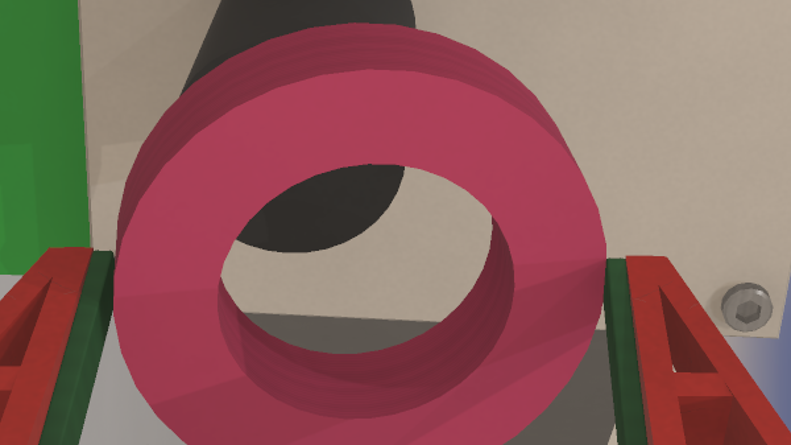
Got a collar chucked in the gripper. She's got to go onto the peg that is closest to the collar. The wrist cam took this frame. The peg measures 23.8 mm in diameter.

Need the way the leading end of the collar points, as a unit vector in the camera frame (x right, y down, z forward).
[-0.22, -0.45, 0.86]
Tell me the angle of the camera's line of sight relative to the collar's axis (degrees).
29.9 deg
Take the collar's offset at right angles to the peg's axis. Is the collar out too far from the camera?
Yes
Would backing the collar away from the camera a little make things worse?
Yes
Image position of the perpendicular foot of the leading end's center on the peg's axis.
x=280, y=183
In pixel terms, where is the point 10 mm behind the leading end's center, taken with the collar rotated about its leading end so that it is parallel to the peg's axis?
x=349, y=289
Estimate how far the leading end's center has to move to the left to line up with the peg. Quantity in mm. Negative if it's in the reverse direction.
8.2
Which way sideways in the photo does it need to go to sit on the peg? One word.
left
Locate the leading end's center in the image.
x=356, y=237
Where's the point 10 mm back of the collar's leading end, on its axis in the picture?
x=367, y=289
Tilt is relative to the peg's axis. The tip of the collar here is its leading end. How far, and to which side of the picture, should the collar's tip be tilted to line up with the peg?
9.8° to the right
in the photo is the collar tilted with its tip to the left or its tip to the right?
left
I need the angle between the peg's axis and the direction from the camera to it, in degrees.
26.0 deg
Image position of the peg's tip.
x=288, y=150
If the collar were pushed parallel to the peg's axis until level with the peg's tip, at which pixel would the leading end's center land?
x=360, y=202
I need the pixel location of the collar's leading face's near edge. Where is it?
x=398, y=24
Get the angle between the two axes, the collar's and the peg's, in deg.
9.8 deg
